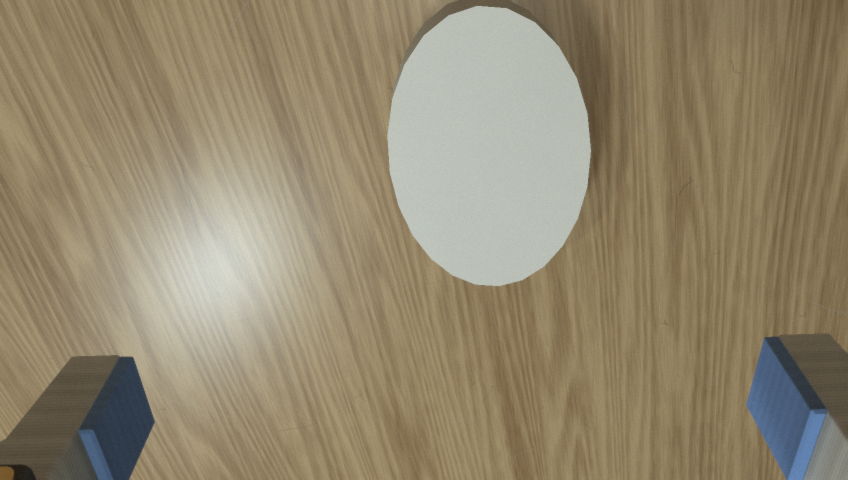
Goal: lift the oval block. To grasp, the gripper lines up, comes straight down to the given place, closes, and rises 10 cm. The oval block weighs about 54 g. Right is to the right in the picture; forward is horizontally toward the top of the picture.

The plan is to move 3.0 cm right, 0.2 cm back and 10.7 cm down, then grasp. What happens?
It's held firmly, and lifts cleanly.

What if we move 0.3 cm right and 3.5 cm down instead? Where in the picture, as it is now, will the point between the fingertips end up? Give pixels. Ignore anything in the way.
[456, 272]

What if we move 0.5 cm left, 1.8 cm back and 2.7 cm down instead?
[419, 357]

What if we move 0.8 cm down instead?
[446, 351]

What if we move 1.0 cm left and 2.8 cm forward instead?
[383, 244]

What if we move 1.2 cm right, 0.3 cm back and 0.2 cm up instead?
[513, 402]

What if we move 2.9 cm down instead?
[443, 287]

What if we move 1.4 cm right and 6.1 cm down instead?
[494, 213]
